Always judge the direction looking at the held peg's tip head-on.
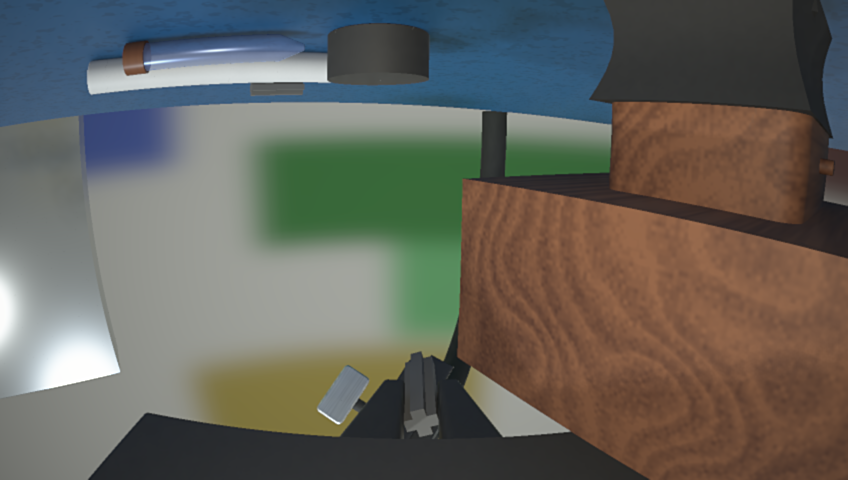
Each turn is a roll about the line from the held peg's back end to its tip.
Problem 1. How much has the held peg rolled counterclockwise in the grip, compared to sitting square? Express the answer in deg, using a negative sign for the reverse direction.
-16.1
